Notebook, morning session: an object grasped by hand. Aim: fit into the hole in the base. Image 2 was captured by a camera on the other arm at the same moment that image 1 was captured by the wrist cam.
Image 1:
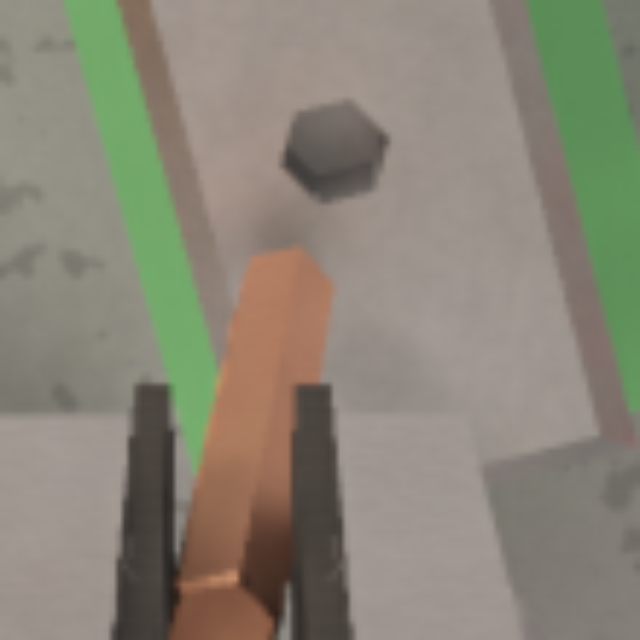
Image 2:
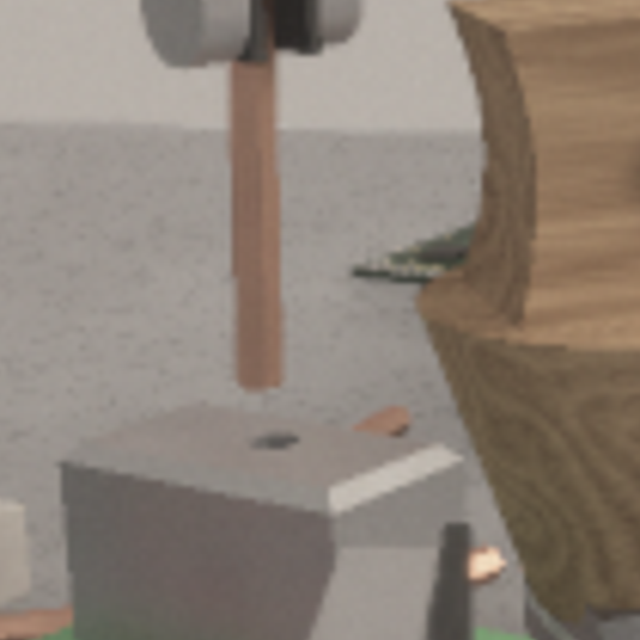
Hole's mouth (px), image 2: (274, 441)

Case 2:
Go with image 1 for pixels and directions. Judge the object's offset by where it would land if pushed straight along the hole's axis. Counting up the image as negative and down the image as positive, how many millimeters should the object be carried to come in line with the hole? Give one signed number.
-6 mm
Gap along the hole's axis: 4 mm
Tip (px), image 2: (259, 386)
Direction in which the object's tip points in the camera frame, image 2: [0.01, 0.99, 0.16]

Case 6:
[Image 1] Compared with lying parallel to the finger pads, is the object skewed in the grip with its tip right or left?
Right
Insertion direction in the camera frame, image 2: [0.05, 0.97, 0.22]
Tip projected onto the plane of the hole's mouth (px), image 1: (284, 269)
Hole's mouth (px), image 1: (335, 152)

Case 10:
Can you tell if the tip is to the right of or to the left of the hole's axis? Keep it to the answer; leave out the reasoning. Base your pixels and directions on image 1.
Left

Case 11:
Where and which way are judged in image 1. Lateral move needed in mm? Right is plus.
2 mm
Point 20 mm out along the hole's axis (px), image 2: (258, 227)
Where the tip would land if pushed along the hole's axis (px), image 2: (262, 424)

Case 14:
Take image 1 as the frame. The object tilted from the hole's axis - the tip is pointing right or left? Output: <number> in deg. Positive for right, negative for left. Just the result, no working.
+4
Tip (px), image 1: (285, 291)
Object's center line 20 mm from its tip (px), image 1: (258, 436)
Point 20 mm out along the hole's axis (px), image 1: (346, 268)
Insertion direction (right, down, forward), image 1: [0.00, -0.20, 0.98]
